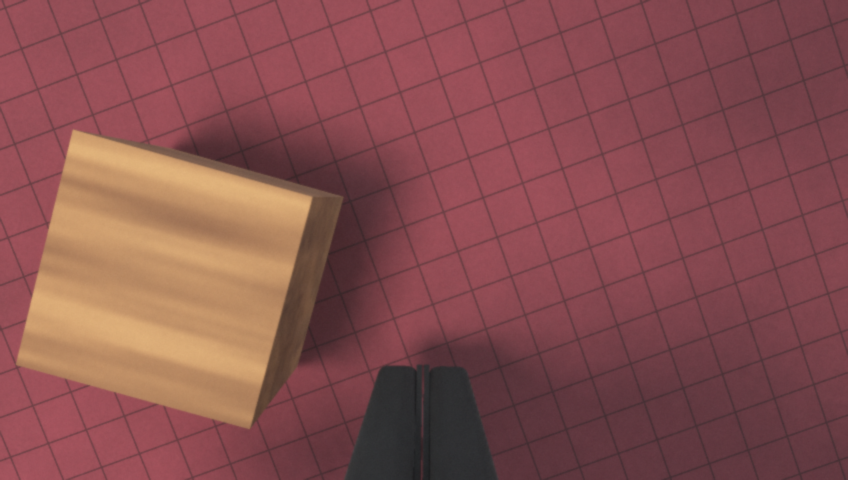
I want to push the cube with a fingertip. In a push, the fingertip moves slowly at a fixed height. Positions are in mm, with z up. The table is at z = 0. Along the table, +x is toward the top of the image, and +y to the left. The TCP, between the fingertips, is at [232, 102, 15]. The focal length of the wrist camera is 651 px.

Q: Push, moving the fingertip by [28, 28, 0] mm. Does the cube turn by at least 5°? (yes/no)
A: yes
